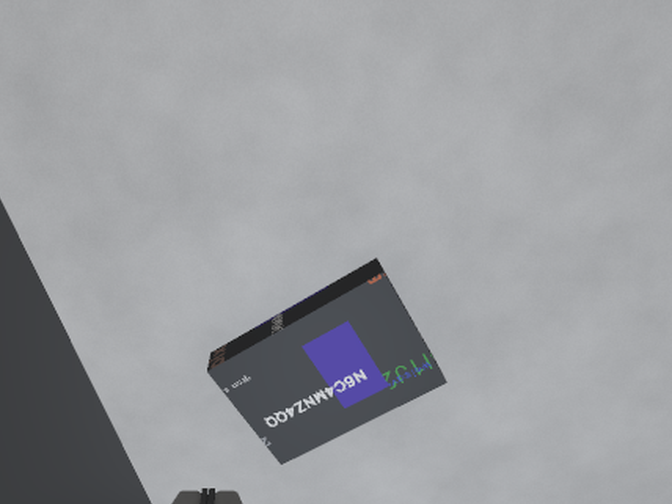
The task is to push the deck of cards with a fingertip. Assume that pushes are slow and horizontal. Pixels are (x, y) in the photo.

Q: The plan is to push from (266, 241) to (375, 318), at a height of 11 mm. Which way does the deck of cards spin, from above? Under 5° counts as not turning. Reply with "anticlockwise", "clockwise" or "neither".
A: clockwise
